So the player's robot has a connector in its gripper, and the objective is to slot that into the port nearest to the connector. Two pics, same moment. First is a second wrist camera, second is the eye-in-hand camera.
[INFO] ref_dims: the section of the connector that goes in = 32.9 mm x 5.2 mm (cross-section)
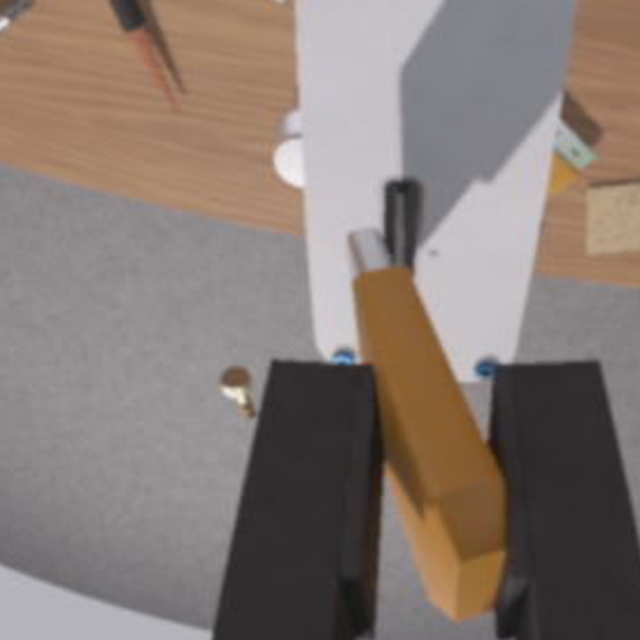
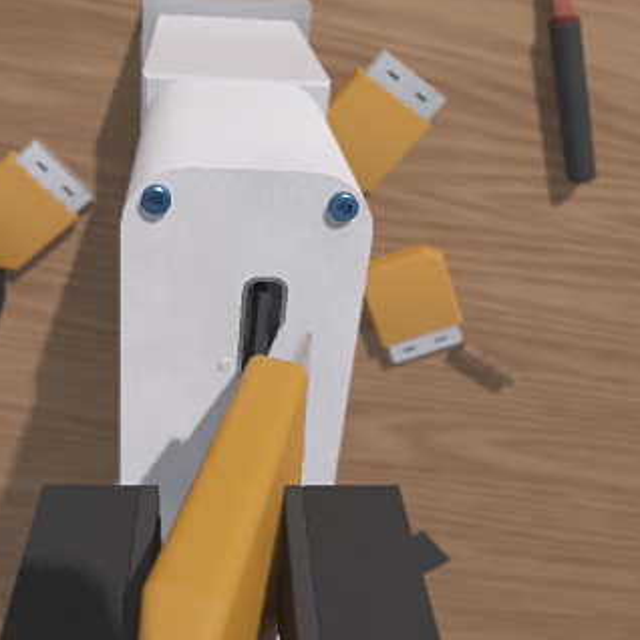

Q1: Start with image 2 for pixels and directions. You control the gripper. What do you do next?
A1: Swing the connector's tail end 19.3 degrees right and 4.2 degrees to the far side, pivoting on its tip. Twist it 3.0 degrees clockwise, as seen from its tail end. Move the connector 4.3 mm left and 0.8 mm to the near side. Then push it straight in.
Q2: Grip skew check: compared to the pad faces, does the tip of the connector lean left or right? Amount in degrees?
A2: 18.0 degrees right
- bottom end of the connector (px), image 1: (368, 300)
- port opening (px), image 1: (399, 254)
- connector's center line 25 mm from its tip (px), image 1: (411, 421)
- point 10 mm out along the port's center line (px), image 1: (395, 294)
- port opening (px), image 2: (258, 363)
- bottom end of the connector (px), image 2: (291, 412)
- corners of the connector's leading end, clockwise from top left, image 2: (279, 321), (313, 328), (302, 495), (272, 487)
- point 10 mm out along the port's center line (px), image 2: (263, 404)
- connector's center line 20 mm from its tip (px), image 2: (257, 512)
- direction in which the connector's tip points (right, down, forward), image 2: [0.30, -0.34, 0.89]
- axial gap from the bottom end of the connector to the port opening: 11.7 mm
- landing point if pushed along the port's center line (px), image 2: (283, 364)
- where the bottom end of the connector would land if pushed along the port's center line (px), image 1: (374, 253)
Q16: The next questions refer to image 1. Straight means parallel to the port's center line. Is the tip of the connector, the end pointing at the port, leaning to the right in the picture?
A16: No
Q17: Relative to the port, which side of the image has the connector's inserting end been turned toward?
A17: Left
